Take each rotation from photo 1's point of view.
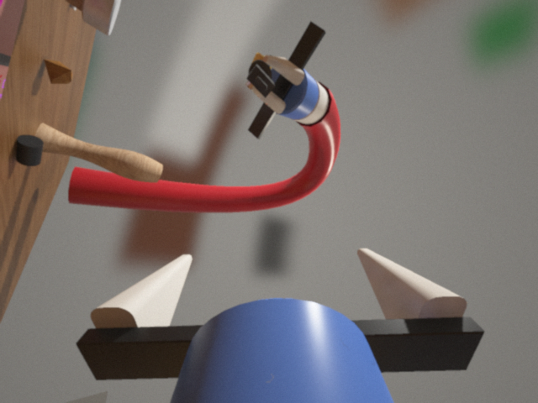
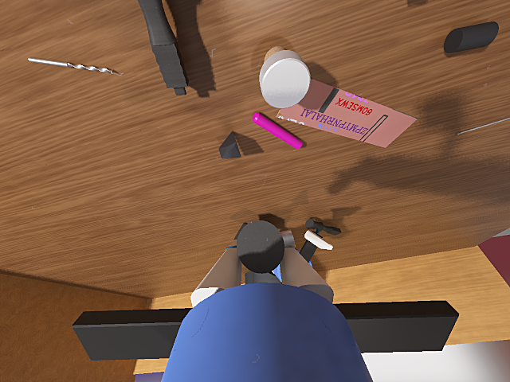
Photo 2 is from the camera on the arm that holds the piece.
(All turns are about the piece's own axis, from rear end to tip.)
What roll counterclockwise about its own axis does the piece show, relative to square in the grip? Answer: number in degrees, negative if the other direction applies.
-11
